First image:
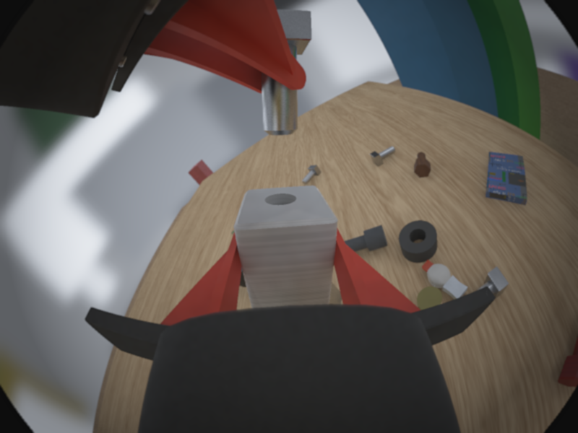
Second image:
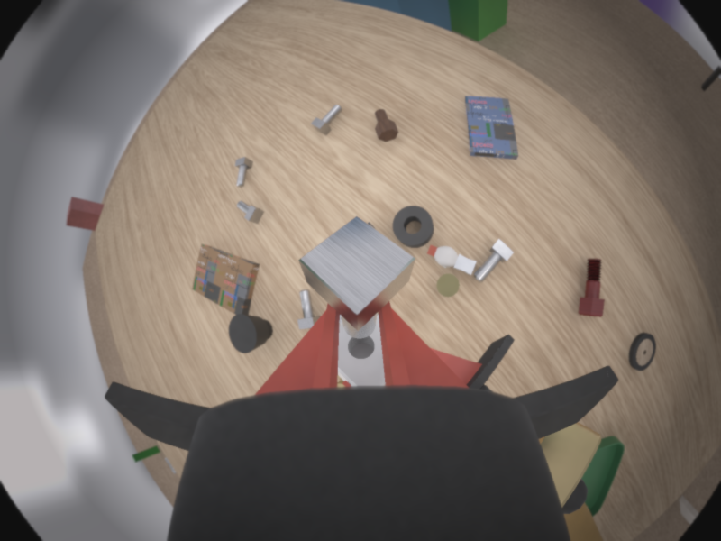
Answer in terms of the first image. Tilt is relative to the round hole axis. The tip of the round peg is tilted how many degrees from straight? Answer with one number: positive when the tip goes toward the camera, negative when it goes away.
-3°

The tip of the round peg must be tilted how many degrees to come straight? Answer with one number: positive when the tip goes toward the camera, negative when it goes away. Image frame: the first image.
+3°

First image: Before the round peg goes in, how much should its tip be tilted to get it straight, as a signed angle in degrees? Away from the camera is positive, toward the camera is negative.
-3°

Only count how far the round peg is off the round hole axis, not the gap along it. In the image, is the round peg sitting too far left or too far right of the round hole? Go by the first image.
Right

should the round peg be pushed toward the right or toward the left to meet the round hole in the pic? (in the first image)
toward the left
